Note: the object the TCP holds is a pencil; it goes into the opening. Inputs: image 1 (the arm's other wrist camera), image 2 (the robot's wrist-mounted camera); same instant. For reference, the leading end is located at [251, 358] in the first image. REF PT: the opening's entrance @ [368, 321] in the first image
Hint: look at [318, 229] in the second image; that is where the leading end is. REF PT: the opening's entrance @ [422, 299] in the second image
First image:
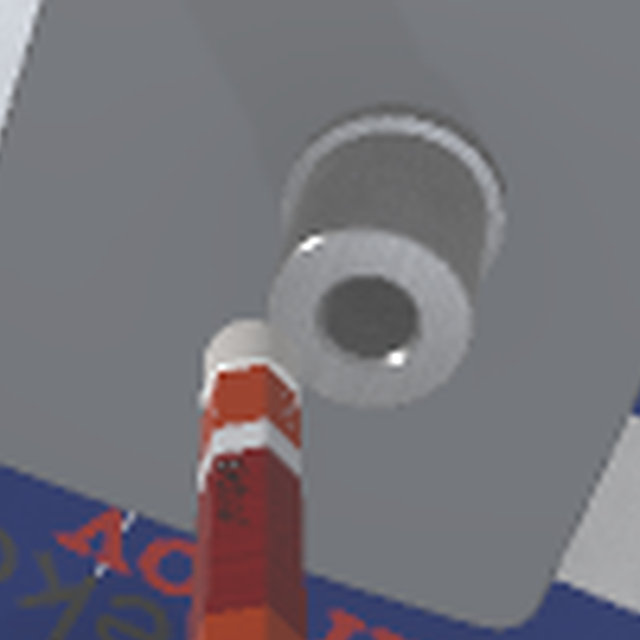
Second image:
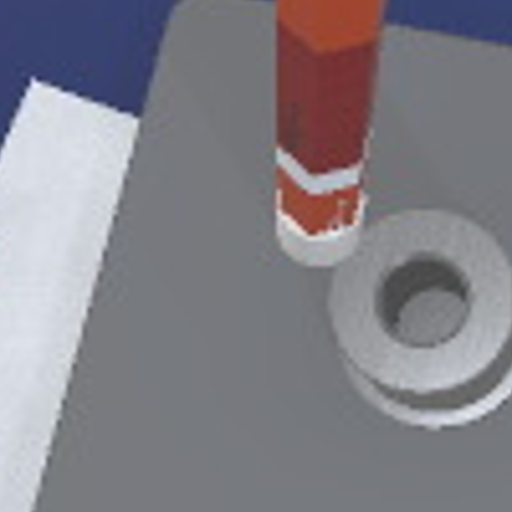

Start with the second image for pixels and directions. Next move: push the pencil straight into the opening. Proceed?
No. Tilt the pencil's tail end 8° to the left and 7° toward the bottom of the picture, pivoting on its leading end. Shift the pencil 11 mm to the right and 6 mm toward the bottom of the picture. Then push it straight in.
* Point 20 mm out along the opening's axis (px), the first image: [347, 408]
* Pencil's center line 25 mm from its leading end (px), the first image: [250, 458]
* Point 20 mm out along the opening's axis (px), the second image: [410, 274]
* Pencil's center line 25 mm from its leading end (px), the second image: [323, 156]
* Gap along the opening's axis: 21 mm
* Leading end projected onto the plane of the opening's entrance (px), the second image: [339, 259]
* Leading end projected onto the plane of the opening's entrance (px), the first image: [280, 270]
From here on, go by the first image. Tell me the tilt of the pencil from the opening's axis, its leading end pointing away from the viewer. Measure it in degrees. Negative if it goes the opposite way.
8
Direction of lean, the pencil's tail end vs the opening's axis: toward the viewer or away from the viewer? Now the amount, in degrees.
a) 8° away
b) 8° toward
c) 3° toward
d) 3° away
b
